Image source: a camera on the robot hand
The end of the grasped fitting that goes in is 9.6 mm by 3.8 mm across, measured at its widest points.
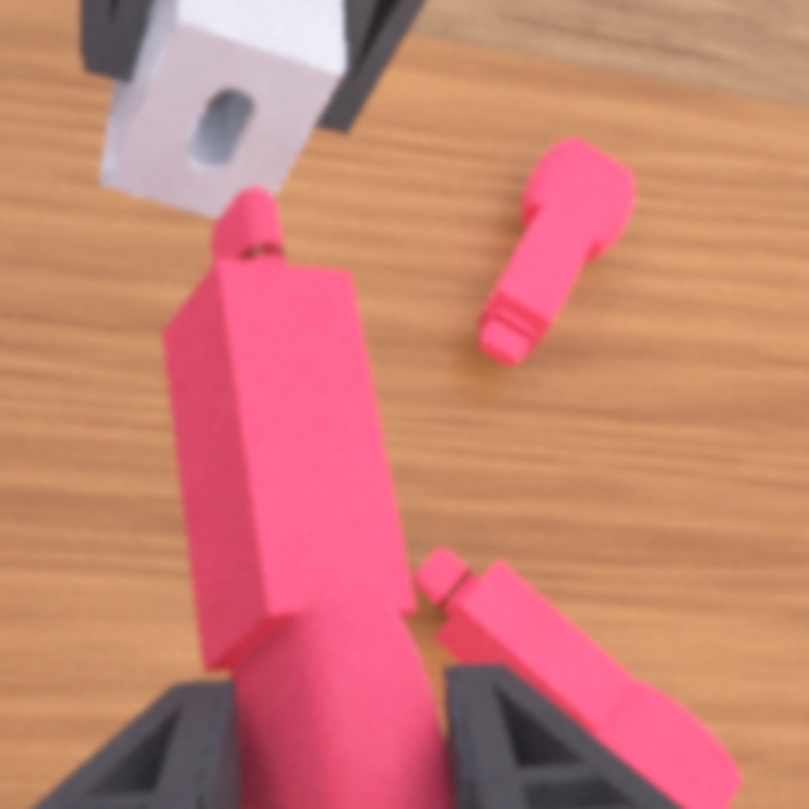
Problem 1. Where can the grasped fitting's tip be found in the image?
(240, 211)
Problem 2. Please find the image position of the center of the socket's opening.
(219, 130)
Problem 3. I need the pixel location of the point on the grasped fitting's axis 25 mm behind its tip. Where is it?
(280, 461)
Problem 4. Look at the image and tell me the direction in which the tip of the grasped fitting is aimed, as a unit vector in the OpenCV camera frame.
[-0.20, -0.82, 0.53]
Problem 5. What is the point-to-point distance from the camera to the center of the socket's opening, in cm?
16.4 cm
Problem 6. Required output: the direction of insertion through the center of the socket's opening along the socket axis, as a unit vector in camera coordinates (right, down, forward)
[-0.08, -0.63, 0.77]
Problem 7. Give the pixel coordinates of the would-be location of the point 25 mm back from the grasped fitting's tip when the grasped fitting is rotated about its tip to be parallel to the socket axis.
(233, 417)
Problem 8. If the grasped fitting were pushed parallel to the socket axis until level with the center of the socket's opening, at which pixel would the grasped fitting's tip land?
(243, 144)
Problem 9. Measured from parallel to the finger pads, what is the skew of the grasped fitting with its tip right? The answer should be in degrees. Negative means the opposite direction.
-8
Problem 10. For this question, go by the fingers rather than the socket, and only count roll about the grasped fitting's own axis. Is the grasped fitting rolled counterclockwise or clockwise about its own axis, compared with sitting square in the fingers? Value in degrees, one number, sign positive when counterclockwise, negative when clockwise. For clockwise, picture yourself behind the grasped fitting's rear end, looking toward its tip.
-28
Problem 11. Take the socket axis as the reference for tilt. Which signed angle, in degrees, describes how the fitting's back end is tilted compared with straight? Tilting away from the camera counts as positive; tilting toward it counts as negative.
+16°
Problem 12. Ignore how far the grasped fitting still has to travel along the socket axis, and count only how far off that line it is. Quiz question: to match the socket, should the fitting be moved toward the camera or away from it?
Toward it
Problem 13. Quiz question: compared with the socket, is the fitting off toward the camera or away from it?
Away from it
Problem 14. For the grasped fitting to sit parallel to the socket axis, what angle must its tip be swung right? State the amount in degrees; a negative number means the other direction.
+9
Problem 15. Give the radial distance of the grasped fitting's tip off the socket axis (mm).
2.8 mm
